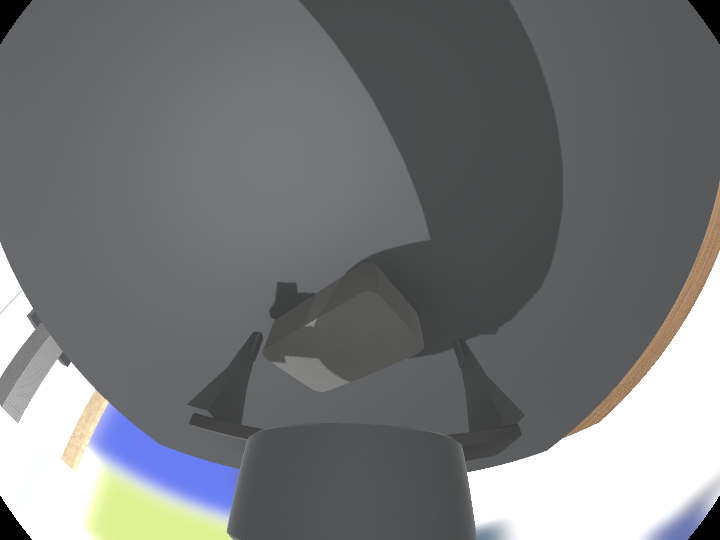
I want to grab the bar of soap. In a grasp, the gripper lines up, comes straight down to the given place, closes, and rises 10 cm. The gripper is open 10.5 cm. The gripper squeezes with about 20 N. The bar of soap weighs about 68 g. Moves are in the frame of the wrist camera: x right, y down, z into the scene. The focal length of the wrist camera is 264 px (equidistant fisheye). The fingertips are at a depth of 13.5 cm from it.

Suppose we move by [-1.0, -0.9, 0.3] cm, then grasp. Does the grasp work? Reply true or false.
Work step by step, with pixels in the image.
Open fingertips: [248, 318] and [436, 325]
Their height above the table: 0.8 cm
Way in: clear.
The fingers overlap it by 1.4 cm from their tips.
Width at the pads: 7.6 cm
Once gripped, the pads press on it about 20° from head-on.
Weight: about 68 g
Center of mass: [340, 337], 0.8 cm horizontally from the middle of where it's gripped
The pads can hold that.
Answer: true
